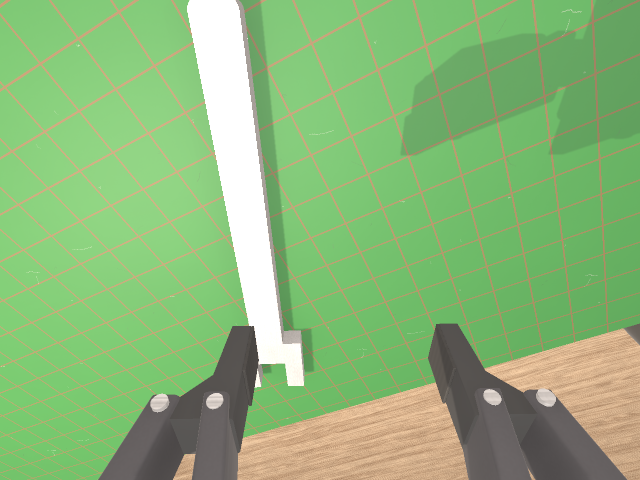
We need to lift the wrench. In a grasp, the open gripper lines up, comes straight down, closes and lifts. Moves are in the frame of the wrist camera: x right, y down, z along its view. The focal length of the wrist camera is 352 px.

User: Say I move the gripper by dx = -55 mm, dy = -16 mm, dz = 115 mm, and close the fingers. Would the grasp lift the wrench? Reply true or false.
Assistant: true

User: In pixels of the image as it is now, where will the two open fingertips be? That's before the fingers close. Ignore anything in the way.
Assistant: (206, 271) and (299, 270)

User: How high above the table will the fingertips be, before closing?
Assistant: 5 mm
